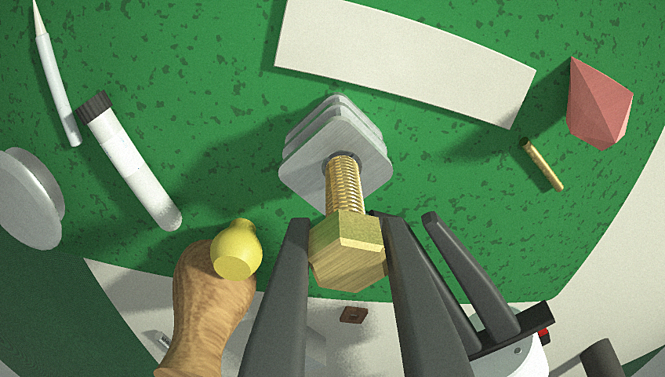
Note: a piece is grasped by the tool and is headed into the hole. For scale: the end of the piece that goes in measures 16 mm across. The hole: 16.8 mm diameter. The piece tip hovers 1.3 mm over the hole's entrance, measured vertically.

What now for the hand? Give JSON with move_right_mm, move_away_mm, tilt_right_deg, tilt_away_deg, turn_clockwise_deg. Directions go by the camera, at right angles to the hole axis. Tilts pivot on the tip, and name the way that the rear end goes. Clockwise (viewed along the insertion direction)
{"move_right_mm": 0.0, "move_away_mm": 0.1, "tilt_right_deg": 0, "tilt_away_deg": 0, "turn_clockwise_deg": 0}

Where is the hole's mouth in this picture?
(341, 167)

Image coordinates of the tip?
(342, 169)

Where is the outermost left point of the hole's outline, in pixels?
(324, 169)

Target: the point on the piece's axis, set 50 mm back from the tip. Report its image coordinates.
(347, 244)

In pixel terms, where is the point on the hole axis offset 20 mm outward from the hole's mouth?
(343, 192)

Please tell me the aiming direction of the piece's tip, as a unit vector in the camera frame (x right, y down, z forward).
[0.00, -0.57, 0.82]

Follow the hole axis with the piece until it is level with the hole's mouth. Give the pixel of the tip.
(341, 167)
